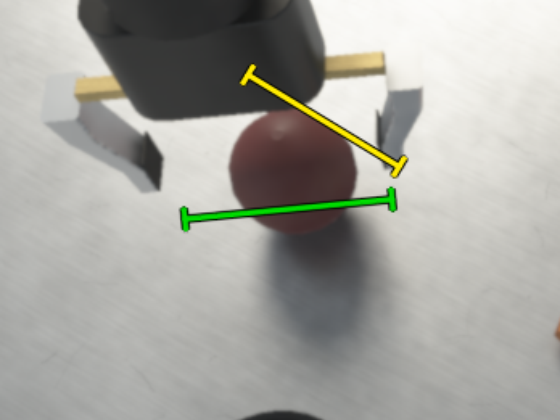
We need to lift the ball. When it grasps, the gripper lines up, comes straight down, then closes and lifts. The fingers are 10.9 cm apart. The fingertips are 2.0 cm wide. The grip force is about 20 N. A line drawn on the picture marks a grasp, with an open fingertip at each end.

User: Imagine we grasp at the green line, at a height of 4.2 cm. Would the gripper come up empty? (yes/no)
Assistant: yes
